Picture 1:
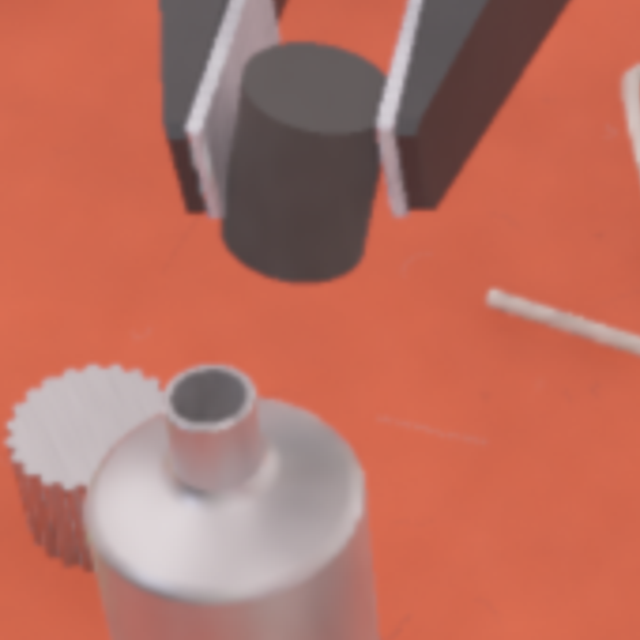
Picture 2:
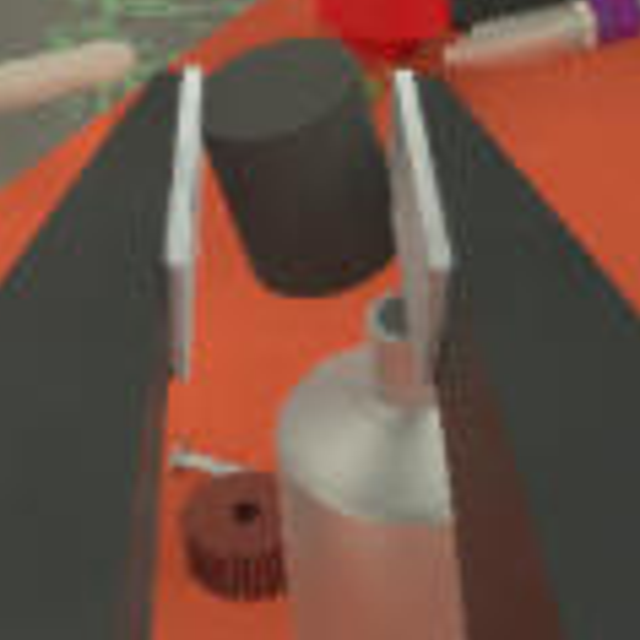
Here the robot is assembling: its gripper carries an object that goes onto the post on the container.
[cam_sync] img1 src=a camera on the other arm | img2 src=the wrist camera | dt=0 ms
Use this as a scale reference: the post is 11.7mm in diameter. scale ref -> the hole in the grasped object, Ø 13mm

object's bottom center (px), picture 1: [292, 238]
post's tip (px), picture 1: [208, 396]
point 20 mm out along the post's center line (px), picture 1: [188, 273]
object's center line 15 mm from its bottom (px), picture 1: [310, 134]
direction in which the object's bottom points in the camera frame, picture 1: [-0.17, 0.66, 0.73]
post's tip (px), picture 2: [413, 315]
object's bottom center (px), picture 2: [327, 245]
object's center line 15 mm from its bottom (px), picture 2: [290, 136]
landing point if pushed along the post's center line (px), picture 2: [333, 370]
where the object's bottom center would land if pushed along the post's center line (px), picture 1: [304, 347]
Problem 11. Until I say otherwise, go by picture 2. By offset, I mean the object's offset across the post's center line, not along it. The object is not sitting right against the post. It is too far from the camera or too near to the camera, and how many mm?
Too near to the camera, by 10 mm.
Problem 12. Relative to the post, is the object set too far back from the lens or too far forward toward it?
Too far forward toward the lens, 10 mm.
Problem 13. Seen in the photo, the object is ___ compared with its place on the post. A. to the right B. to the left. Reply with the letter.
B
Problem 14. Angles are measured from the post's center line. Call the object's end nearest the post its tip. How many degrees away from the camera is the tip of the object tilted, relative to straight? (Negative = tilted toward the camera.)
6.3°
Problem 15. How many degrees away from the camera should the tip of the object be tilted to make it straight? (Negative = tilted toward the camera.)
-6.3°
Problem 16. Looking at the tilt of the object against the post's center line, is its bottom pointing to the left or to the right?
right
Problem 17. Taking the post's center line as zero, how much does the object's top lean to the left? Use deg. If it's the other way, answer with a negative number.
11.8
